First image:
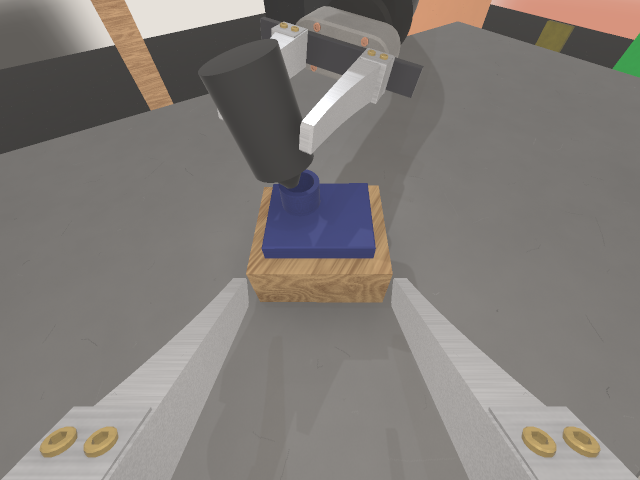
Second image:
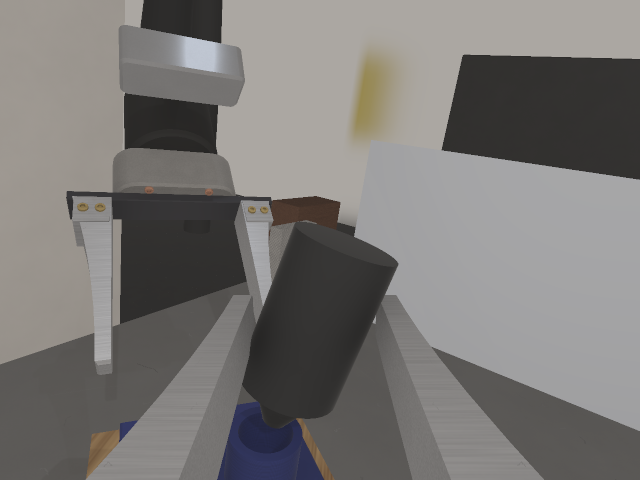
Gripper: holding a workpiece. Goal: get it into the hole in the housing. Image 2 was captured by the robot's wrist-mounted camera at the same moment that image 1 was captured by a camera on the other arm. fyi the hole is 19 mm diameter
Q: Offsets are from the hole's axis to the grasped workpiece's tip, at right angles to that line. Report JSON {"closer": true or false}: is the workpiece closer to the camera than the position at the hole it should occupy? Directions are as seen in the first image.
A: {"closer": true}

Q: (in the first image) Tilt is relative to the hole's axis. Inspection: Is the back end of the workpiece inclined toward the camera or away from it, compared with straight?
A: The back end is inclined 5° away from the camera.

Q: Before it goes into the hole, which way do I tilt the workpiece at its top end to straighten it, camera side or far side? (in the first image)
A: Camera side

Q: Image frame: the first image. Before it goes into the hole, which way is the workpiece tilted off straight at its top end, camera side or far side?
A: Far side

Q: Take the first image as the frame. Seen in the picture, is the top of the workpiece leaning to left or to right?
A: left

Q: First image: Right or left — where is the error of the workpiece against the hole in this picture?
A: Left

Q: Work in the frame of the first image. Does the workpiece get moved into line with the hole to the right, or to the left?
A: right

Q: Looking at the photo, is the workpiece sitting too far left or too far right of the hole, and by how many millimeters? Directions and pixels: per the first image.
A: Too far left, 4 mm
